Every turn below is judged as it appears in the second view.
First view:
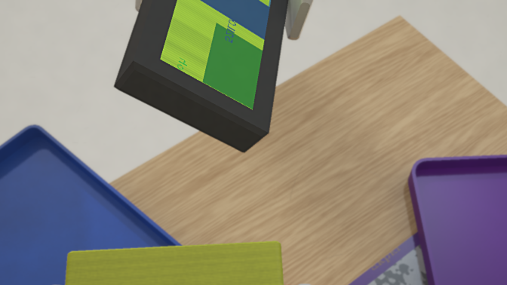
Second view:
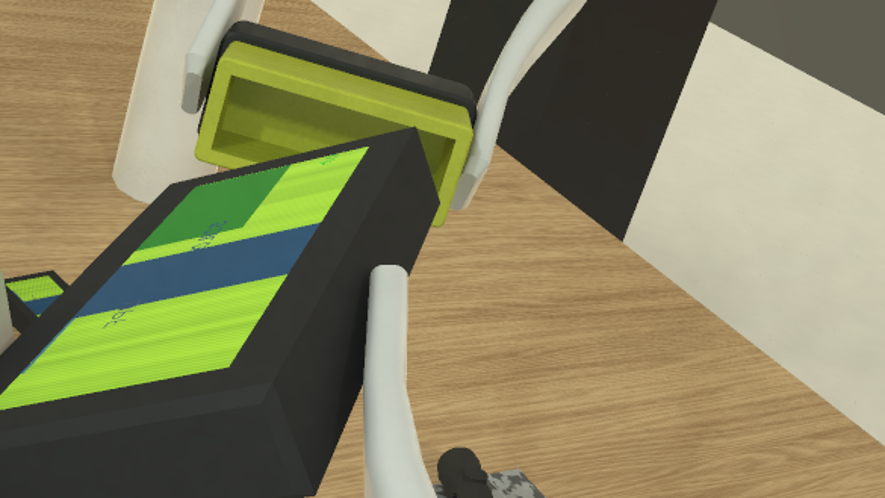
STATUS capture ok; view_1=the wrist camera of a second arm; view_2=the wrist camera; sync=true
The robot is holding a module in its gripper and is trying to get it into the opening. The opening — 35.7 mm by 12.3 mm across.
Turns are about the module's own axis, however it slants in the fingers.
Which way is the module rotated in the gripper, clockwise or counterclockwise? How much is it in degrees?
18° counterclockwise
